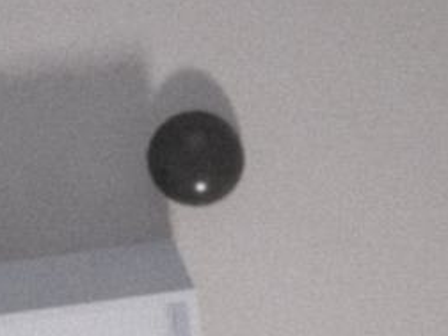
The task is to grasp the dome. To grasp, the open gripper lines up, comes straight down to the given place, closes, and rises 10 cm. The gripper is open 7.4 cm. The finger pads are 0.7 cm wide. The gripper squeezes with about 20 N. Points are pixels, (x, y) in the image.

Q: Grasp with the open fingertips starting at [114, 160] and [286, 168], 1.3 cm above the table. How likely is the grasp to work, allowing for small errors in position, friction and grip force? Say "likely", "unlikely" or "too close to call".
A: too close to call
